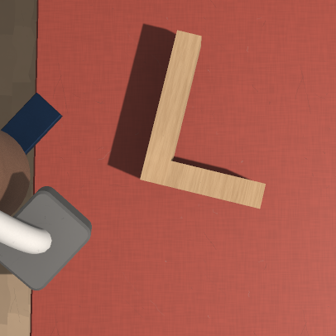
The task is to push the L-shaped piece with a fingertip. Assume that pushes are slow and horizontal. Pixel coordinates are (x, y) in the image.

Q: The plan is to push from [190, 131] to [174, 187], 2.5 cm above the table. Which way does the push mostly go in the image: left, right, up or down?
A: down

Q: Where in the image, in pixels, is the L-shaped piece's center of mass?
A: [188, 138]

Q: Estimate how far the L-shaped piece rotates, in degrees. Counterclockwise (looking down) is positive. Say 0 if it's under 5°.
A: 0
